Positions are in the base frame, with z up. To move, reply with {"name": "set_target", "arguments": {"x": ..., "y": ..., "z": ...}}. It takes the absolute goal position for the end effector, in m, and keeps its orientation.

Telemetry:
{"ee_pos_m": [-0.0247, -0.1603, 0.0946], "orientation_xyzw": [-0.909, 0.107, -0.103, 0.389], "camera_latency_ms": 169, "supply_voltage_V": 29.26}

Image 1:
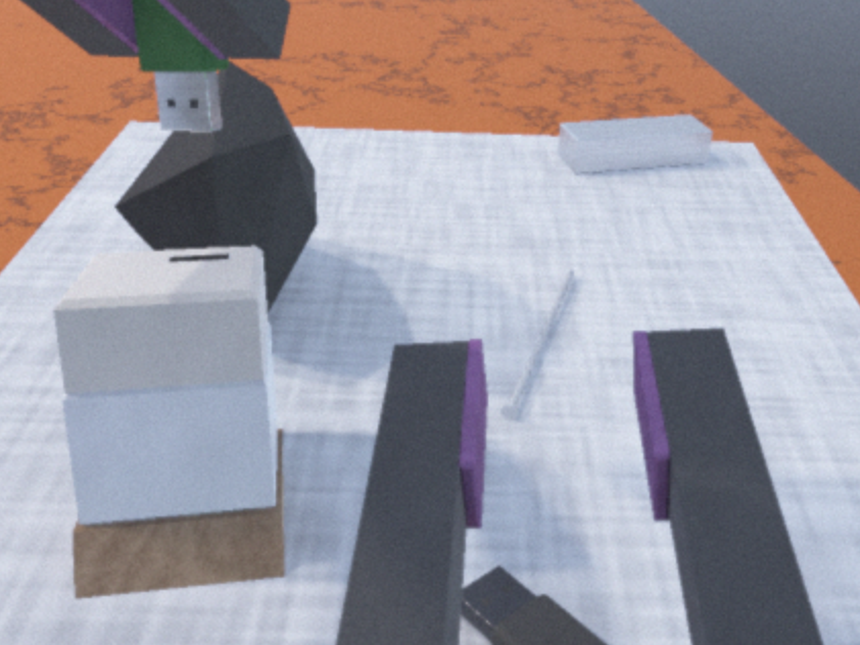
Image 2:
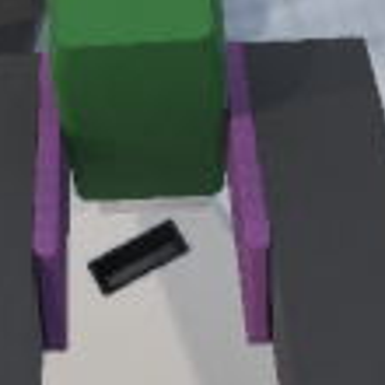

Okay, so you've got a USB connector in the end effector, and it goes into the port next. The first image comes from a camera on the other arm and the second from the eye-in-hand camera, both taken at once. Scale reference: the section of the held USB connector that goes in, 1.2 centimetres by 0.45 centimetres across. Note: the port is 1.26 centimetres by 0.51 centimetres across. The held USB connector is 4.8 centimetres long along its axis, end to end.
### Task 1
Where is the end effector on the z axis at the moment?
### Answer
0.0946 m
